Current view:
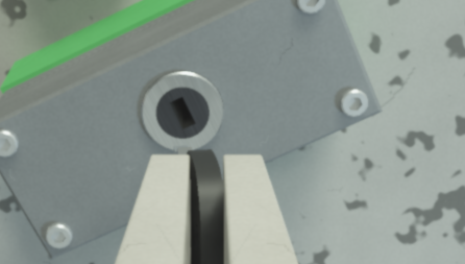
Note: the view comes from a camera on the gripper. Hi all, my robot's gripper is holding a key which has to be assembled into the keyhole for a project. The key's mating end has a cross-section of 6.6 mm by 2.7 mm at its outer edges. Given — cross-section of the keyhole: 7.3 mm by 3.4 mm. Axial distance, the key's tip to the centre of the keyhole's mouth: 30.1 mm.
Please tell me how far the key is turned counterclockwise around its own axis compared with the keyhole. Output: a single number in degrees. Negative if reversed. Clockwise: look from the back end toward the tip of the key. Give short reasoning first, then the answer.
Across its tip, its midline runs from (173, 150) to (187, 150)
Matched to the keyhole, that would run from (174, 153) to (186, 147)
So it's rolled about 25° clockwise
Answer: -25

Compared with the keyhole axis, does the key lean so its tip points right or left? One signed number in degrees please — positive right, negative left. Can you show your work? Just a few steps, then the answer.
Tip at (180, 150)
30 mm back along its center line: (199, 207)
If it were straight, that would be at (180, 209)
The difference has a component of 19.7 px right
At about 6.11 px/mm, that's 19.7 / 6.11 = 3.2 mm
Its back end leans asin(3.2 / 30) = 6° that way, so its tip points left
Answer: -6

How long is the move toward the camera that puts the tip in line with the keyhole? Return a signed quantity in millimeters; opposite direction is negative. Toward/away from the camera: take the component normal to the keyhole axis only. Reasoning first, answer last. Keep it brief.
Tip at (180, 150), keyhole at (182, 113)
Gap along the axis ≈ 30.1 mm
Pushed straight in, it lands at (180, 108)
Its miss has a component of 4.3 px toward the camera
Scale that way ≈ 4.14 px/mm
Offset = 4.3 / 4.14 = 1.0 mm
Answer: -1.0
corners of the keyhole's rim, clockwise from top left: (169, 102), (182, 96), (195, 123), (182, 129)
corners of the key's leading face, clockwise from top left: (173, 146), (187, 145), (187, 155), (173, 155)
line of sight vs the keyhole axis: 16 degrees
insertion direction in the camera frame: [-0.03, -0.36, 0.93]
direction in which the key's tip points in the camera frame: [-0.14, -0.35, 0.93]
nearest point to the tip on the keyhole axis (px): (182, 155)
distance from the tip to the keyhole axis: 1.1 mm
